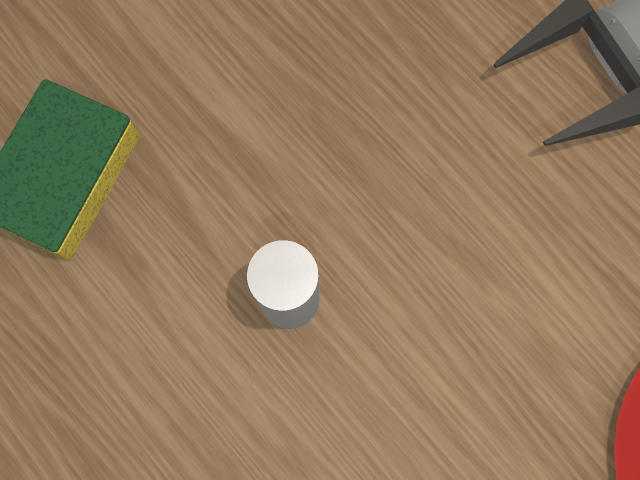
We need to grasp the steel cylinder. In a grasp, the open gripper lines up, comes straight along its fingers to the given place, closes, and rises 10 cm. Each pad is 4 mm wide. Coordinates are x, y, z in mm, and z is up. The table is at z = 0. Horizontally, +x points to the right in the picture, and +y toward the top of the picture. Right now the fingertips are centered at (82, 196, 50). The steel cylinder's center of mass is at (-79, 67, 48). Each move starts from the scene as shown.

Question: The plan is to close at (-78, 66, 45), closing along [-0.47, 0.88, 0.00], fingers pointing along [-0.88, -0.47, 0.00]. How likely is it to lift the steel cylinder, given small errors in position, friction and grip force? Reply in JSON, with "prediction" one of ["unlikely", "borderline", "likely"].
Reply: {"prediction": "likely"}

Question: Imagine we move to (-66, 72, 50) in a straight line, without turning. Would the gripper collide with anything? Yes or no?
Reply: No

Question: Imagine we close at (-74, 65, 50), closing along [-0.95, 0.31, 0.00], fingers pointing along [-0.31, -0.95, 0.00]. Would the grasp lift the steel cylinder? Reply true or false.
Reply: true

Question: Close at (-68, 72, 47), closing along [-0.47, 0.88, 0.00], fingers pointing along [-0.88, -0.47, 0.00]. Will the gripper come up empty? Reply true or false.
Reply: true

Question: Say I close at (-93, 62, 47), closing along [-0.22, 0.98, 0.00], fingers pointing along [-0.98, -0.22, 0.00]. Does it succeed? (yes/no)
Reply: yes

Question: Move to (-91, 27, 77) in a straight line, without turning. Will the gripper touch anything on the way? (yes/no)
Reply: yes
